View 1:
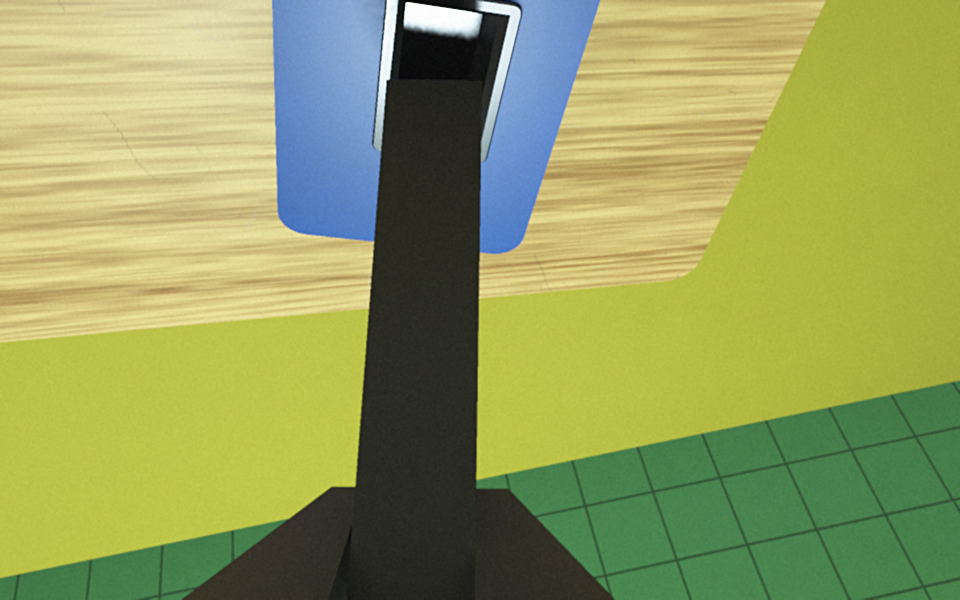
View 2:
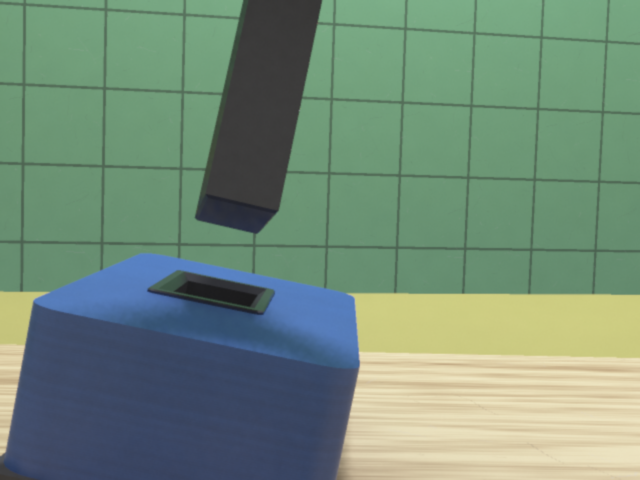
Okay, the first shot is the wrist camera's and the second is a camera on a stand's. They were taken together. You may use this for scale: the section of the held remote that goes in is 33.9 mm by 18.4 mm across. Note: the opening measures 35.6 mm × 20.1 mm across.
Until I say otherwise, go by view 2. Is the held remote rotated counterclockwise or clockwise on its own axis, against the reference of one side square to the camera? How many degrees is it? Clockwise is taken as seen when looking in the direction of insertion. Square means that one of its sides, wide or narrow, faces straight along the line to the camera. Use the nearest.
counterclockwise, 4 degrees
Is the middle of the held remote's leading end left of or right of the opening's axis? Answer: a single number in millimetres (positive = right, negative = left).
0.8
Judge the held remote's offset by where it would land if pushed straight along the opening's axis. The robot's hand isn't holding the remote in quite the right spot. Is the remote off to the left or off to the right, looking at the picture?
It's off to the right.
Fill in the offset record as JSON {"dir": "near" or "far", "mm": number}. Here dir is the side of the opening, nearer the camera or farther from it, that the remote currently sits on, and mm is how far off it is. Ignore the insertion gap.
{"dir": "near", "mm": 2.5}
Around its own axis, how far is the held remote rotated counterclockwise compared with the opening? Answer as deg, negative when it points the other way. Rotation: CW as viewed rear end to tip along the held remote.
10
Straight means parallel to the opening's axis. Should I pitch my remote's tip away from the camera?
Yes.
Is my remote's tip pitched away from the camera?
No.
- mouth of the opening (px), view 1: (441, 84)
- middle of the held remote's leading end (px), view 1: (438, 130)
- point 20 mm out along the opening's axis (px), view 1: (441, 141)
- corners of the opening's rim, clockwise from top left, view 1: (406, 7), (499, 21), (471, 149), (390, 139)
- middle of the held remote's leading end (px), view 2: (233, 217)
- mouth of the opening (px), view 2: (216, 288)
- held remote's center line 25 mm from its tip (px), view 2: (253, 126)
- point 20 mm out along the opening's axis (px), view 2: (231, 214)
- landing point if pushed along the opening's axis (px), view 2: (219, 290)
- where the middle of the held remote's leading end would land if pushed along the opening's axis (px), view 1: (438, 75)
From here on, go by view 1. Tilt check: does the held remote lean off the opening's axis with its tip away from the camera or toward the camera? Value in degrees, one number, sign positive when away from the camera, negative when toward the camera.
-15
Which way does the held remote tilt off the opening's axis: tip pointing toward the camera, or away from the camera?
toward
